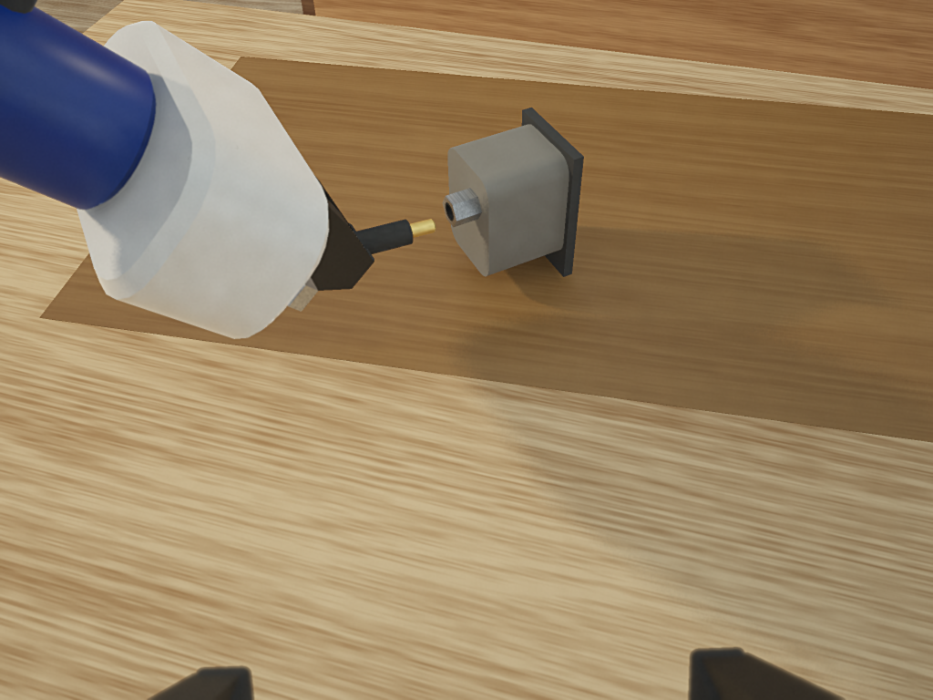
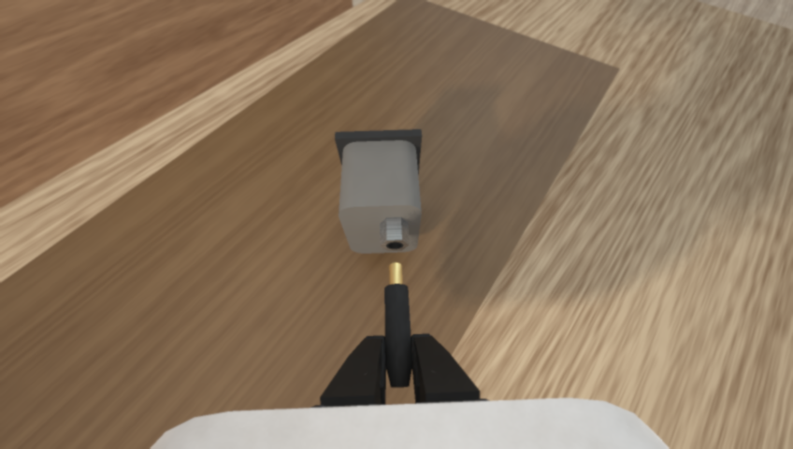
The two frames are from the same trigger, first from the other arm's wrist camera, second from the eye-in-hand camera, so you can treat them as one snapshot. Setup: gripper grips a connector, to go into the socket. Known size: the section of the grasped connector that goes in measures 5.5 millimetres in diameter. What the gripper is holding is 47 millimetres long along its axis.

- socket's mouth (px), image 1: (449, 211)
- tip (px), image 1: (433, 225)
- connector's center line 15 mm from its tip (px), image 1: (398, 234)
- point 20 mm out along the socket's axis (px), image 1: (402, 227)
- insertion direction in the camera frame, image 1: [0.89, -0.34, 0.29]
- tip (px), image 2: (395, 264)
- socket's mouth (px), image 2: (394, 245)
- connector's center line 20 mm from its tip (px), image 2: (397, 309)
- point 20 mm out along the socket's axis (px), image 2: (396, 291)
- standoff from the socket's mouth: 7.0 mm
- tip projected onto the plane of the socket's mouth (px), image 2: (394, 249)
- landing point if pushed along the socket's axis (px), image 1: (449, 219)

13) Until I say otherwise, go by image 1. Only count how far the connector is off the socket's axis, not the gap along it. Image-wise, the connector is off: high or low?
Low

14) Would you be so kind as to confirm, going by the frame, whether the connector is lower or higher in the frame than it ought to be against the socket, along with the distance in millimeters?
Lower, 3.0 mm

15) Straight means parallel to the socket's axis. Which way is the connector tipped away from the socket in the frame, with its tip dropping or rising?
dropping

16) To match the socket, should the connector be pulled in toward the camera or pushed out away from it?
Pulled in
